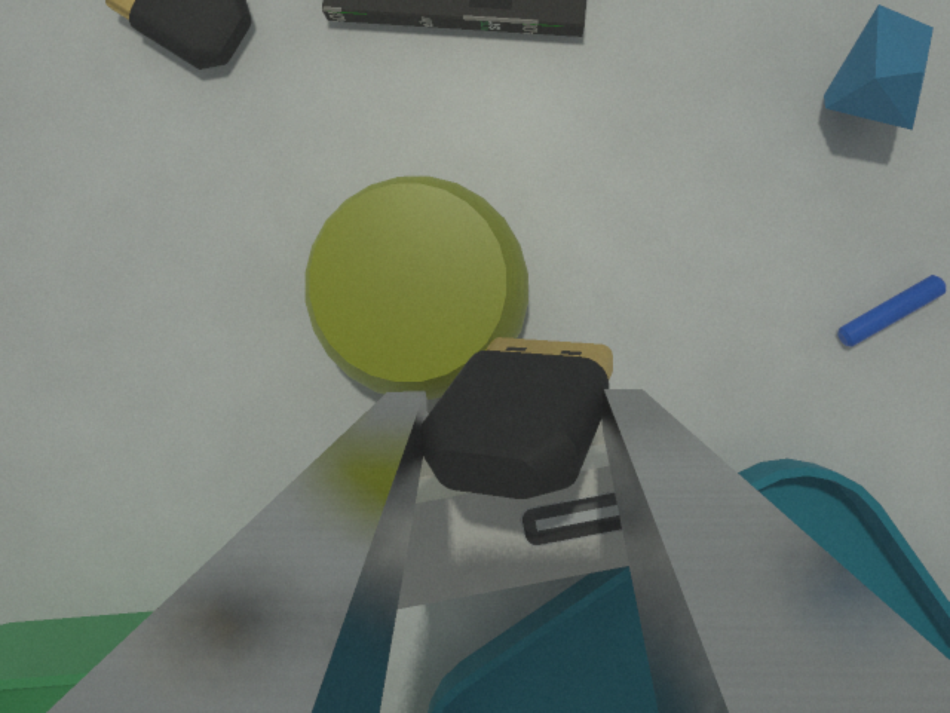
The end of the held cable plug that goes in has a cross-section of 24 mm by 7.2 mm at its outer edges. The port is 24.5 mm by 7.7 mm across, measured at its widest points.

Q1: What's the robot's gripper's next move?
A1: Tilt the held cable plug's rear end 17.7° to the right and 27.4° toward the top of the picture, pivoting on its tip. Twist it 10.7° anticlockwise, as seen from its rear end. Shift the held cable plug 7.0 mm to the right and 33.2 mm toward the bottom of the picture. Then push it straight in.
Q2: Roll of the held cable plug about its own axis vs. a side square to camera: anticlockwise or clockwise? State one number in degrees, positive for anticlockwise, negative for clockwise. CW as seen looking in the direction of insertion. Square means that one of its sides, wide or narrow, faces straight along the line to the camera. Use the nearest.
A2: +29.4
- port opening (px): [582, 517]
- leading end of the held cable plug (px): [551, 356]
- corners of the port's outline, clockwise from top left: [520, 510], [637, 488], [645, 524], [527, 547]
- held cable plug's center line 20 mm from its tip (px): [519, 411]
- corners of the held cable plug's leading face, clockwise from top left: [490, 336], [612, 344], [613, 378], [493, 368]
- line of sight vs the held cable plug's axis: 32.8°
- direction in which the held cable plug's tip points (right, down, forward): [0.34, -0.47, 0.81]
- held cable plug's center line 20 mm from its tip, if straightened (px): [556, 358]
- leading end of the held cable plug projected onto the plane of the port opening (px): [548, 355]
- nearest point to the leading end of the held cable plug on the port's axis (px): [587, 530]
